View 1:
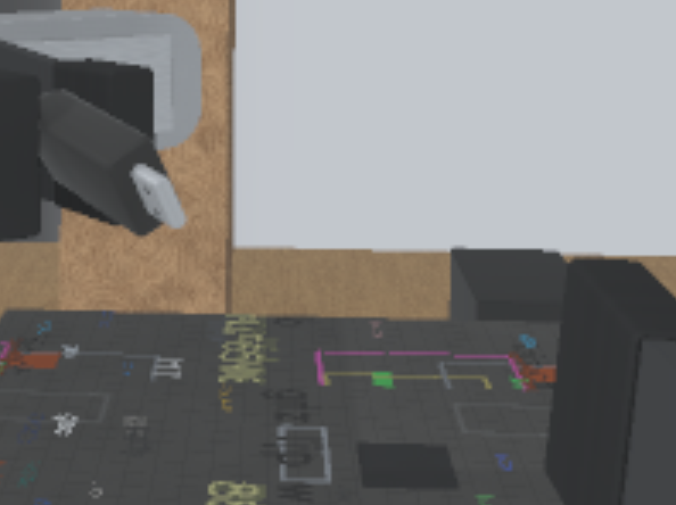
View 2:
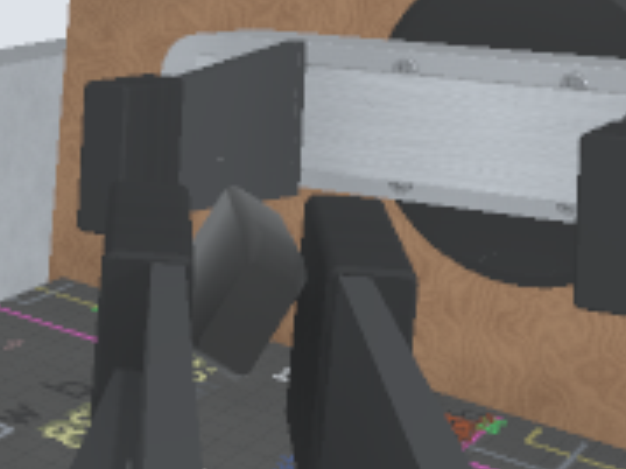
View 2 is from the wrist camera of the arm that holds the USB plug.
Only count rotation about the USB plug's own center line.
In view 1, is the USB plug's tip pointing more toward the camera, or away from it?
toward
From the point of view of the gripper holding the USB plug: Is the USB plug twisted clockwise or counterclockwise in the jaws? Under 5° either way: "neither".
clockwise
